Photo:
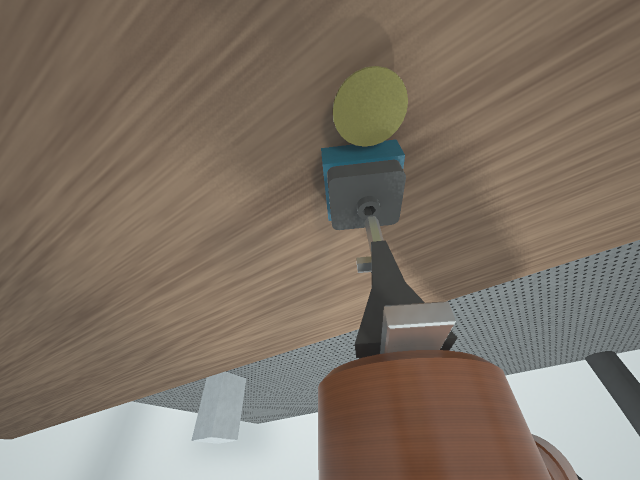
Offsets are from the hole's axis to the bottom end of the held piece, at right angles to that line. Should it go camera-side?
No.

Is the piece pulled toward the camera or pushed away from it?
pulled

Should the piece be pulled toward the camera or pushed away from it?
pushed
